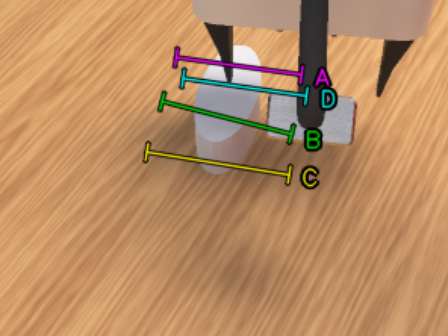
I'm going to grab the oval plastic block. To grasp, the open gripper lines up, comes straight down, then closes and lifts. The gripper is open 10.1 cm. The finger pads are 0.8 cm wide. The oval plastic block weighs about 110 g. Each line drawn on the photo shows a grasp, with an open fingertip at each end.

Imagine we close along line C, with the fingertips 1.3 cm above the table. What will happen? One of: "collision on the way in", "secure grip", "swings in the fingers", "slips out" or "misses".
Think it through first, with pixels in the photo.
Open fingertips: (146, 152) and (289, 174)
Way in: clear.
The fingers overlap it by 2.2 cm from their tips.
They meet a corner or a slope.
That's too steep for friction to hold.
Answer: slips out
